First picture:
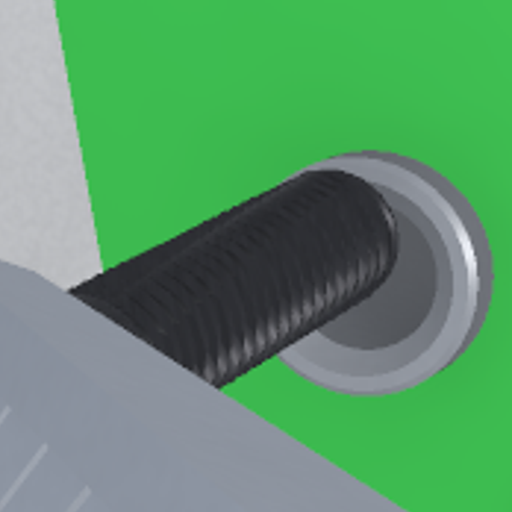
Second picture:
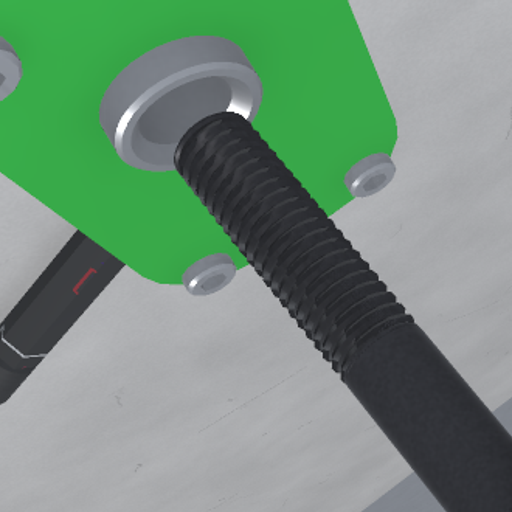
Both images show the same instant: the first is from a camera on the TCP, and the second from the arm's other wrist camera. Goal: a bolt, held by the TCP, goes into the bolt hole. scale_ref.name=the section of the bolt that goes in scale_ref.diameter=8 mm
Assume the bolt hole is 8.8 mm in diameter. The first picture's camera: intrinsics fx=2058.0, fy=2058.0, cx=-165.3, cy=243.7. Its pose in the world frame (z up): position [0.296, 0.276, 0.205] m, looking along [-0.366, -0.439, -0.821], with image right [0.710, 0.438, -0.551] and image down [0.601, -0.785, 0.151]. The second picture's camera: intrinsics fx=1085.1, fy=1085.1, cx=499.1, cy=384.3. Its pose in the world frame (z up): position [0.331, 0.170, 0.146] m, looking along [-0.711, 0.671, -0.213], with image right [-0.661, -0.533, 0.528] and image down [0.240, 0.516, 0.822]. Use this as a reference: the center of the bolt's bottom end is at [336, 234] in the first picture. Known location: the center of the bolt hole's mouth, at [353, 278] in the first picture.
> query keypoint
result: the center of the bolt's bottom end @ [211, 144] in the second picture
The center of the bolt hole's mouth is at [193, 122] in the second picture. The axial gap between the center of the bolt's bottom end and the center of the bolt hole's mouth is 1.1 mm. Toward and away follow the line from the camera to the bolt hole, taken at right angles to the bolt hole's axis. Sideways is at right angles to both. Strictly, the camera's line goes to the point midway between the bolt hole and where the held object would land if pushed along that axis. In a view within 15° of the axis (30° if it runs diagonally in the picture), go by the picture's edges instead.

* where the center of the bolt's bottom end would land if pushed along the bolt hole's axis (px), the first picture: [343, 231]
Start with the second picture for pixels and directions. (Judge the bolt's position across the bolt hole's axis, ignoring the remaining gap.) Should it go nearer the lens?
Yes
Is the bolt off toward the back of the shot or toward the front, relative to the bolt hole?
Toward the back
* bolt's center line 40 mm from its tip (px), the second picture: [485, 481]
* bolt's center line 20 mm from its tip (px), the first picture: [155, 334]
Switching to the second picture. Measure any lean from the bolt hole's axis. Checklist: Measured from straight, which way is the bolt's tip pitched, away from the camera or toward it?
The tip is pitched 6° away from the camera.
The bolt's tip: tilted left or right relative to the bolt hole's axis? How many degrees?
left, 7°
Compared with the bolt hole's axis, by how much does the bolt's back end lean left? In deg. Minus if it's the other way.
-7
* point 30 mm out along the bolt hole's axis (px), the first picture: [124, 388]
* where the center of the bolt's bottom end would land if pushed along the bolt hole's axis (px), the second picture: [205, 134]
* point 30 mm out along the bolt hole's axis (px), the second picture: [365, 406]
